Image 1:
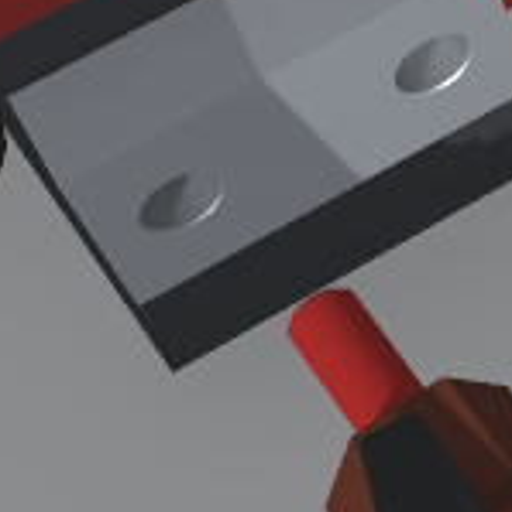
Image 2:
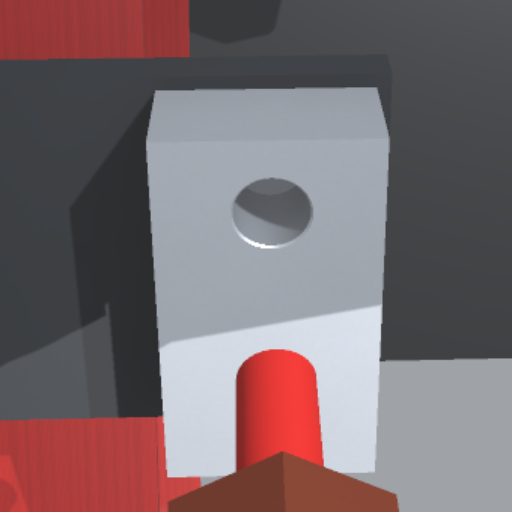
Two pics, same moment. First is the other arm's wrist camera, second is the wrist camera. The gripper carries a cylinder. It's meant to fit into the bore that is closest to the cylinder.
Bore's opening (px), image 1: [182, 202]
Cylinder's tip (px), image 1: [319, 311]
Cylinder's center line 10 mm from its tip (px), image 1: [362, 370]
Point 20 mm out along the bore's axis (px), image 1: [254, 321]
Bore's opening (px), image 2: [271, 213]
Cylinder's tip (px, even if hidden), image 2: [276, 375]
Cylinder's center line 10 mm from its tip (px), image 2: [278, 442]
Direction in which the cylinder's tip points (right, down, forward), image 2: [-0.04, -0.47, 0.88]
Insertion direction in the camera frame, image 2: [-0.03, -0.41, 0.91]
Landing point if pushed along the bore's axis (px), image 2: [272, 258]
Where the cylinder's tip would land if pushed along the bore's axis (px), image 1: [233, 174]
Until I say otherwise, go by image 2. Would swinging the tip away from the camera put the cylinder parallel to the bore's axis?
Yes
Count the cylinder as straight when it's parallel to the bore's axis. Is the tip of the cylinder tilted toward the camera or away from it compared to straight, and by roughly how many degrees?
Toward the camera, 3°
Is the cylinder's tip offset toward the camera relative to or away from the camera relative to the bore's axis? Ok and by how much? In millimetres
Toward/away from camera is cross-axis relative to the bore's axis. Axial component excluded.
7.1 mm away
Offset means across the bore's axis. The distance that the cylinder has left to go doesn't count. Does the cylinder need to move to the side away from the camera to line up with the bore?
No
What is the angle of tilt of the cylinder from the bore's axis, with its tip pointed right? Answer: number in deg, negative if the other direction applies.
0
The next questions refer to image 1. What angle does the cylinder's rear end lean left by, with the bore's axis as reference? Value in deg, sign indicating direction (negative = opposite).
-3
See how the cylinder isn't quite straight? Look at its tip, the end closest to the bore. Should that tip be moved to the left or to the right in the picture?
Right
